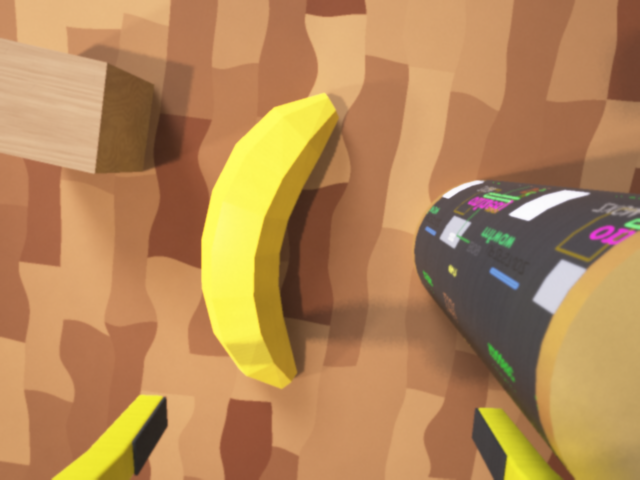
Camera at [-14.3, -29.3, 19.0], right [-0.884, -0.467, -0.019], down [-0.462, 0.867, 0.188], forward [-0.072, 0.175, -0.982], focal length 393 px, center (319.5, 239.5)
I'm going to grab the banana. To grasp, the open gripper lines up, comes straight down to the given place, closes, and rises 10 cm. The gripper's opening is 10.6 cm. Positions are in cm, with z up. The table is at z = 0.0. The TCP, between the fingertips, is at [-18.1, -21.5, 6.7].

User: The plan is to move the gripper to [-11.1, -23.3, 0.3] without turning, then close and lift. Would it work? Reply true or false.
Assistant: true

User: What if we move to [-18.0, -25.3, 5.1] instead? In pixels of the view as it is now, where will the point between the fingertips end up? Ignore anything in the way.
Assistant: [365, 308]

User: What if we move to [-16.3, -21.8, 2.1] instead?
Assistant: [289, 333]

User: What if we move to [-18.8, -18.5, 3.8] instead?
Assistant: [301, 437]

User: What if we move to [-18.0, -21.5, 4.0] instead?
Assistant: [318, 375]
